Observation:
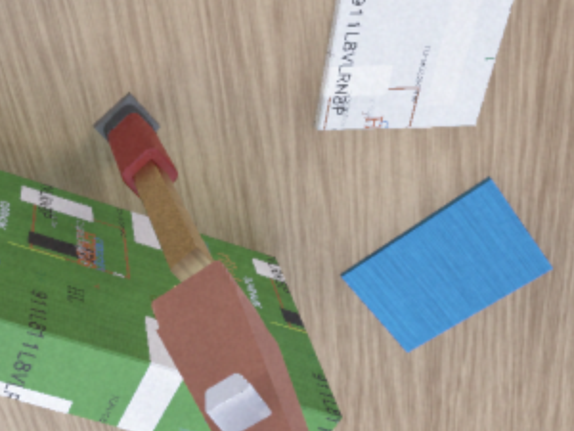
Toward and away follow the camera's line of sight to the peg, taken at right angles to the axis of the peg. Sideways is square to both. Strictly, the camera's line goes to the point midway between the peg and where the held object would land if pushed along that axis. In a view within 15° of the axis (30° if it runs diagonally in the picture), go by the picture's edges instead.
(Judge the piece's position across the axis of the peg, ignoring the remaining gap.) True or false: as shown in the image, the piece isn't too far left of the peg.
False

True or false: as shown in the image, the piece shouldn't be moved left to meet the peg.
True

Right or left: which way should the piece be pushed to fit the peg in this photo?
It should be pushed to the right.

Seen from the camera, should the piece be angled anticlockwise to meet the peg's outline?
Yes

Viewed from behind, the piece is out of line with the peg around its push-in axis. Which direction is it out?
Clockwise
